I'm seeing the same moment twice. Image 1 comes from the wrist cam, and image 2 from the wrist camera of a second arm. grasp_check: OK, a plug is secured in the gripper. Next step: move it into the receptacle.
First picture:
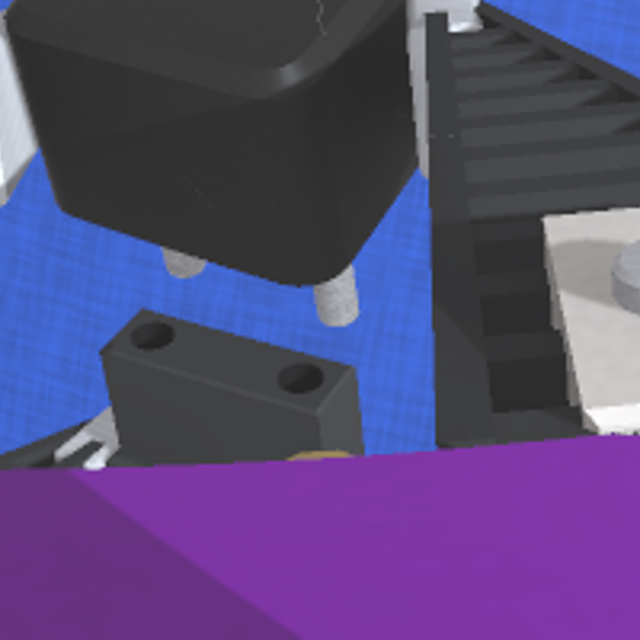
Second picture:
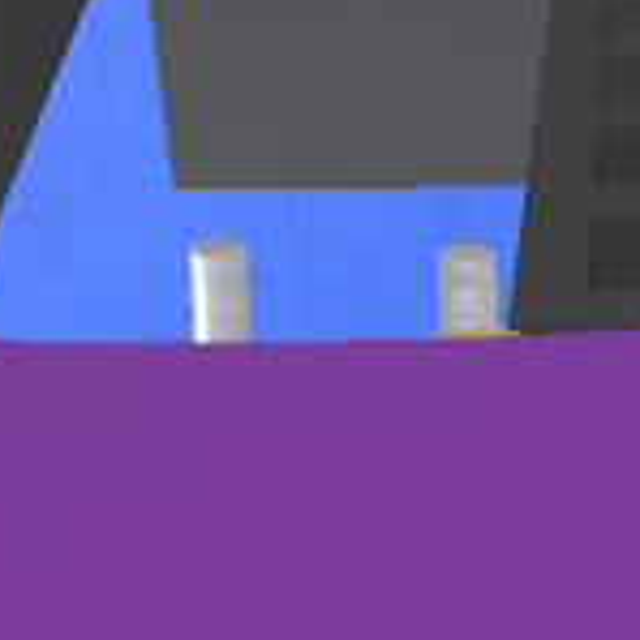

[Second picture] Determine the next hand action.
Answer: Tilt the plug's tail end 4° right and 8° to the far side, pivoting on its leading end. Shift the plug 3.1 mm right and 3.8 mm to the near side. Then push it straight in.

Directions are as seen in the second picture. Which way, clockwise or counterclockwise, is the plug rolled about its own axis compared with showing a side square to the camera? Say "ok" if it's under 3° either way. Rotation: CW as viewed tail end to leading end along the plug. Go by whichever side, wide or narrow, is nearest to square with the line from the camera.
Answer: counterclockwise

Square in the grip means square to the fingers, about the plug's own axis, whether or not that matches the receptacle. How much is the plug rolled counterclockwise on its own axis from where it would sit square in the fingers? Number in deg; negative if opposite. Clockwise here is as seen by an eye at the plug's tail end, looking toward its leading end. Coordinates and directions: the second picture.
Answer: -27
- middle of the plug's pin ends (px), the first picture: [261, 291]
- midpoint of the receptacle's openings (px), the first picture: [224, 356]
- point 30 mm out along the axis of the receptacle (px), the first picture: [190, 122]
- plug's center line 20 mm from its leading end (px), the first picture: [232, 150]
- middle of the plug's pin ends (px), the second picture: [341, 247]
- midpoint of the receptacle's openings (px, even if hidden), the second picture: [374, 166]
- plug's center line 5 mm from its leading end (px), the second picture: [343, 309]
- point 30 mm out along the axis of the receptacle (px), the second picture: [414, 512]
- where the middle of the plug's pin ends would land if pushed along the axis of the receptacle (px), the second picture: [329, 149]
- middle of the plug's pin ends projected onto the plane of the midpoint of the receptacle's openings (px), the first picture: [268, 349]

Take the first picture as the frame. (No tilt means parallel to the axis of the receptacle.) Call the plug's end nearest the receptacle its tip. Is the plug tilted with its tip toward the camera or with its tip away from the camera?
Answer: It's tilted 9° with its tip away from the camera.

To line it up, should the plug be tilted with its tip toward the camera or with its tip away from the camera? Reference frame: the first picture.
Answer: Tilt it 9° with its tip toward the camera.
